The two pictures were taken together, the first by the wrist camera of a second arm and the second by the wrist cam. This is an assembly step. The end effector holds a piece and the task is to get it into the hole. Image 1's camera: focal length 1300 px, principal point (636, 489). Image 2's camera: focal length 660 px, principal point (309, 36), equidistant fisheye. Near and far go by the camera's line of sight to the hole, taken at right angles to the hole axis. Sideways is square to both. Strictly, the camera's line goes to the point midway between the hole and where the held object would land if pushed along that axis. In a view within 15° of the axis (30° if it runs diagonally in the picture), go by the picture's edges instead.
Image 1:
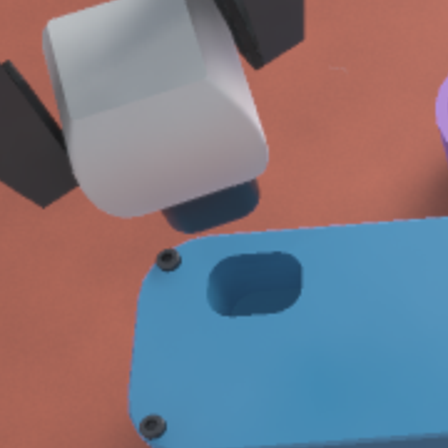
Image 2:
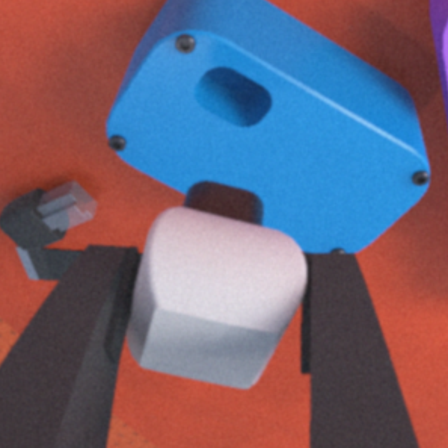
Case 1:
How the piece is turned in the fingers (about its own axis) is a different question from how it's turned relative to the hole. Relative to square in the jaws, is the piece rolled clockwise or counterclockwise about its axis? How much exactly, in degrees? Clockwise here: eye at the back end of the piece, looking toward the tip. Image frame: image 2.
Clockwise, 19°

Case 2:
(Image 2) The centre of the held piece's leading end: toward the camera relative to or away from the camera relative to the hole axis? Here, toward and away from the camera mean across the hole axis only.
Away

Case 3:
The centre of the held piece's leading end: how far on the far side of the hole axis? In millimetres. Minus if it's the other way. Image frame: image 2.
+4.2

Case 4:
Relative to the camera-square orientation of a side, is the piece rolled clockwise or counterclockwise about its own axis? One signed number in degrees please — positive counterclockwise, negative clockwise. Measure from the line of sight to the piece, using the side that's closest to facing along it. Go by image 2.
-8

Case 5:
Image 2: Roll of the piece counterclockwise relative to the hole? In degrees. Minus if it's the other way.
+17

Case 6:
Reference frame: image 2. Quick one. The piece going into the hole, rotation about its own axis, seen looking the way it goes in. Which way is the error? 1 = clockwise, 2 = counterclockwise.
2
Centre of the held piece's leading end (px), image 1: (213, 200)
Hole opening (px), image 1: (254, 283)
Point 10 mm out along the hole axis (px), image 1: (236, 252)
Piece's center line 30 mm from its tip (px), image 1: (137, 68)
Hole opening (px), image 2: (233, 97)
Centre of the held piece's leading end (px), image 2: (223, 204)
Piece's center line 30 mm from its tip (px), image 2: (207, 333)
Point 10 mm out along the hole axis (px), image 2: (229, 125)
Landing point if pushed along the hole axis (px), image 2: (236, 113)
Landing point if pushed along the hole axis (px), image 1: (269, 298)
